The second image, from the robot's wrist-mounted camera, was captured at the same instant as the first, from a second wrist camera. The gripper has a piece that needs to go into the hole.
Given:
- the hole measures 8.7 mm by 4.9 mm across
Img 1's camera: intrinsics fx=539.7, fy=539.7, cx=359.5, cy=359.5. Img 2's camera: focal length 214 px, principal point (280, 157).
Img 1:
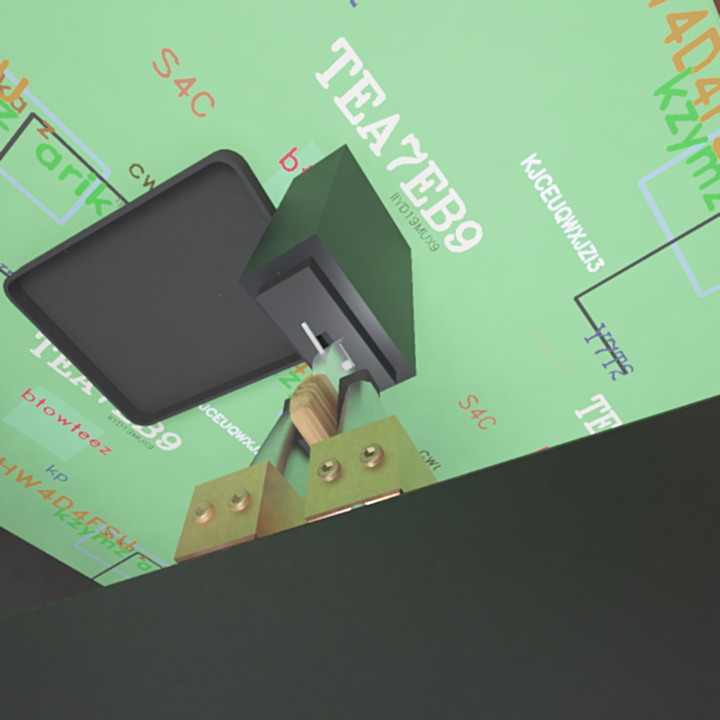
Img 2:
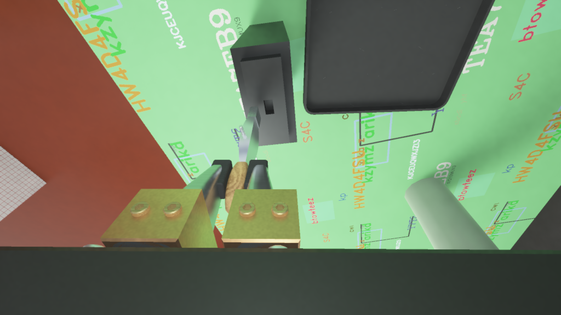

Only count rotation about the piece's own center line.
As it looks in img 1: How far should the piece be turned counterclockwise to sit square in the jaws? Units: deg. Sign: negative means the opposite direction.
-7
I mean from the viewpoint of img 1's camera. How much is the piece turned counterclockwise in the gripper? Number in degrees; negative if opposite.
7
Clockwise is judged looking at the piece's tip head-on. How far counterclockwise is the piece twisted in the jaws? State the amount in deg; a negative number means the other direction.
-7
